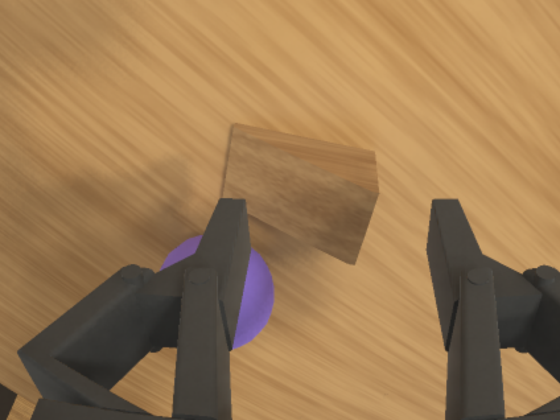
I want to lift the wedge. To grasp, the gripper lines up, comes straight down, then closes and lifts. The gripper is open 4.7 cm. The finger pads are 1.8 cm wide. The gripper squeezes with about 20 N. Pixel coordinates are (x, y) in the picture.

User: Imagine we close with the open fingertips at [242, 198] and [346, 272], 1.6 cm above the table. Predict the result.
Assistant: It slips out of the fingers as they lift.
